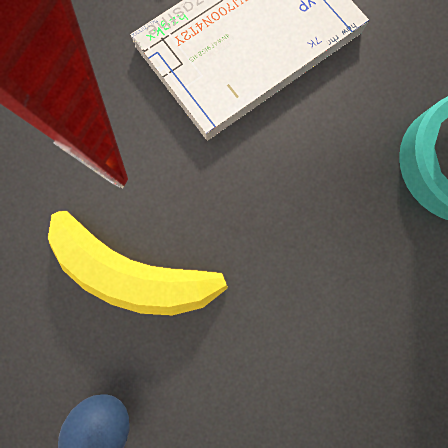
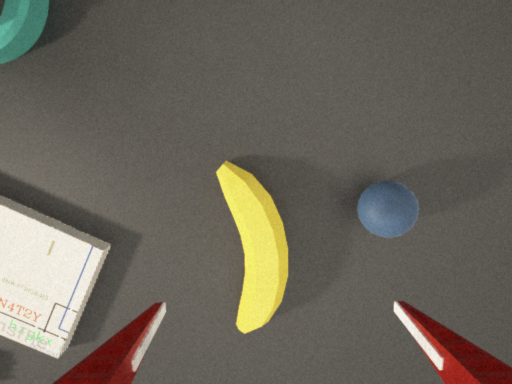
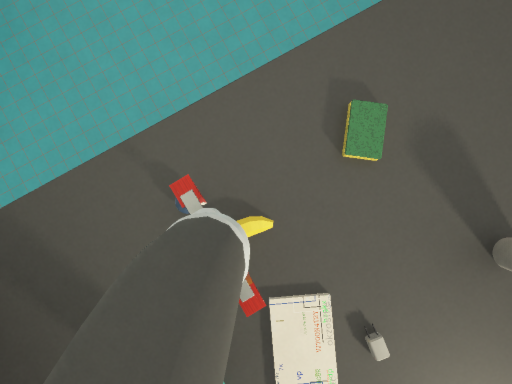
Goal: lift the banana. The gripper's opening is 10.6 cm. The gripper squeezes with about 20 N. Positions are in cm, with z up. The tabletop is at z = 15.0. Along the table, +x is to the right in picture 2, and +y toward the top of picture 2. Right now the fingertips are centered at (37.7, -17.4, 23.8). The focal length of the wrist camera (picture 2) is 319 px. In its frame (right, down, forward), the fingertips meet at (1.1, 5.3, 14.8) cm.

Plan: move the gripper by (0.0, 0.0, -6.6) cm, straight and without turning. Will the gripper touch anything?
No.
